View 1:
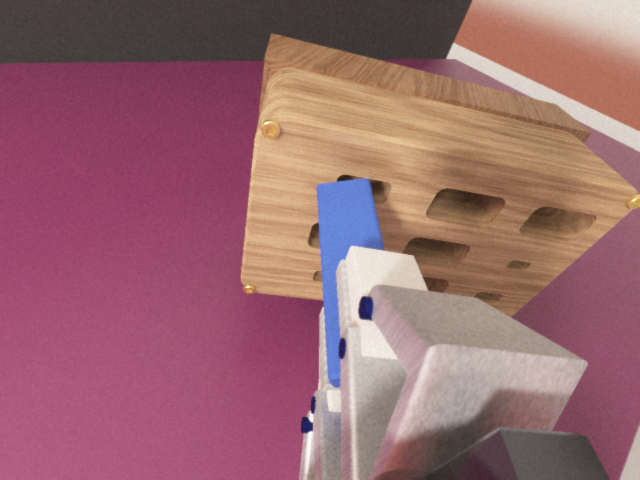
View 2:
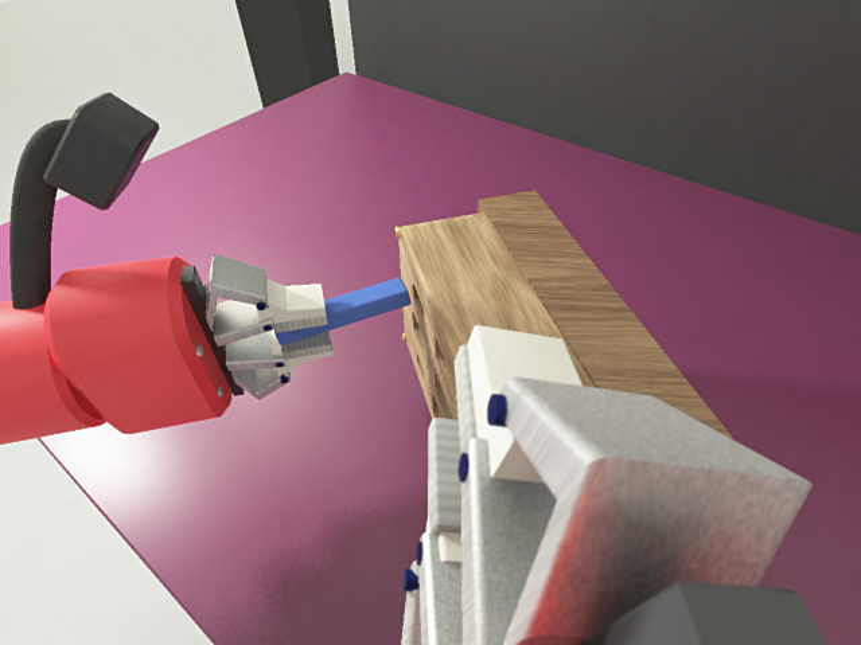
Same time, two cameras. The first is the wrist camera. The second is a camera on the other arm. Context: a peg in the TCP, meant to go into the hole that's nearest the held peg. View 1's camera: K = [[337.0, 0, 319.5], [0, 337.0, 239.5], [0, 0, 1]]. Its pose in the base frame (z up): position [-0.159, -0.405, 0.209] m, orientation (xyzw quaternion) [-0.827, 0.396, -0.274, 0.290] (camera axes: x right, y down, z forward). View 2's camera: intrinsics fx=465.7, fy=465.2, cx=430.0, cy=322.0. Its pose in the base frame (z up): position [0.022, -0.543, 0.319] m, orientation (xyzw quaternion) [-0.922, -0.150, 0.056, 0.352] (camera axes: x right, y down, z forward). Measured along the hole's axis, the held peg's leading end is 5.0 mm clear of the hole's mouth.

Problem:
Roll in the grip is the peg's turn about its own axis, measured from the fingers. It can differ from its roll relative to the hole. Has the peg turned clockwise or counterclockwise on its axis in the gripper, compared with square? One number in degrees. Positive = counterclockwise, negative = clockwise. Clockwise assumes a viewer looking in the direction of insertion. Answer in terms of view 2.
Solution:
20
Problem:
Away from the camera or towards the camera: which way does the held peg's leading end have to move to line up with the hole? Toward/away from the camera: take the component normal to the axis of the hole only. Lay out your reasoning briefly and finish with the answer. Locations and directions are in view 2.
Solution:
View 2: leading end at x=405, y=290, hole at x=418, y=303
View 1: leading end at x=343, y=188, hole at x=362, y=190
Let g be the gap along the axis, d the offset away from view 2's camera, and s the offset downward in view 2
s ≈ -8.6 mm
In view 2 it looks 5.7 mm out along the axis: 0.98 g + 0.17 d = 5.7
In view 1 it looks -7.2 mm across the axis (right is positive): -0.94 d + 0.33 s = -7.2
Solving: g = 5.0 mm, d = 4.6 mm
Final answer: towards
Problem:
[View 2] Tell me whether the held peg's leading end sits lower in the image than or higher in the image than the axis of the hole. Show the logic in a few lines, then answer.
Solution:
Leading end at x=405, y=290, hole at x=418, y=303
Gap along the axis ≈ 5.0 mm
Pushed straight in, it lands at x=414, y=288
Its miss has a component of 15.1 px up in the image
Scale that way ≈ 1.76 px/mm
Offset = 15.1 / 1.76 = 8.6 mm
Final answer: higher
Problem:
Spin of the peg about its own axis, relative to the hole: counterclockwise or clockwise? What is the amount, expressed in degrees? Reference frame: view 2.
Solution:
counterclockwise, 20°
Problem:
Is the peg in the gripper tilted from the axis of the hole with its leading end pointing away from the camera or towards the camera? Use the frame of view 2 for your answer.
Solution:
towards
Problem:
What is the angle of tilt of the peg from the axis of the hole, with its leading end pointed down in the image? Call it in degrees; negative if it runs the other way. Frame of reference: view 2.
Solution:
-6
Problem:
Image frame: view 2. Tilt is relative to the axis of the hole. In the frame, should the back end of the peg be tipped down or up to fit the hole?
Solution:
up
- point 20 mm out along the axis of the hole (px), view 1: x=368, y=222
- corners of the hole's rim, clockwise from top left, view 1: x=339, y=173, x=394, y=183, x=383, y=206, x=331, y=197
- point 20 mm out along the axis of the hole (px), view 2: x=384, y=310
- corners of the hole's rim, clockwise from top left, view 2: x=413, y=281, x=424, y=310, x=424, y=325, x=413, y=296
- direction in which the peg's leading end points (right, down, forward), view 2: [0.94, -0.31, 0.14]
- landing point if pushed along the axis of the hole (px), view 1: x=342, y=181
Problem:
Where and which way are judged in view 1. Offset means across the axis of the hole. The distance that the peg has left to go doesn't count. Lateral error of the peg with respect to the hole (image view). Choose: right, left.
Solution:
Left
